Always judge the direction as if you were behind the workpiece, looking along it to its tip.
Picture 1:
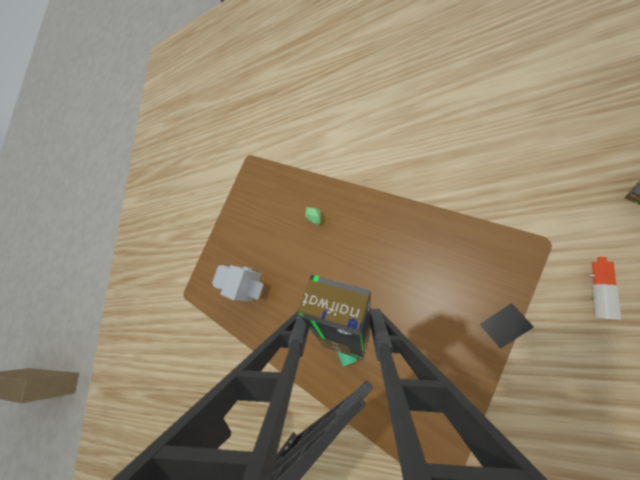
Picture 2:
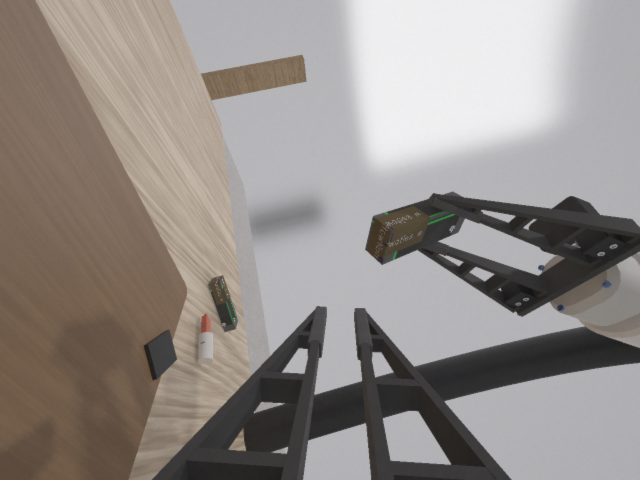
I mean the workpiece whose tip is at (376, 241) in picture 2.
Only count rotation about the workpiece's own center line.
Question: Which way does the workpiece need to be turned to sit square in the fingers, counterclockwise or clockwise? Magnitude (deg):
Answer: Counterclockwise, 16°
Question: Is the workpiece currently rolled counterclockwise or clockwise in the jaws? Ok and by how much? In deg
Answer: Clockwise, 16°
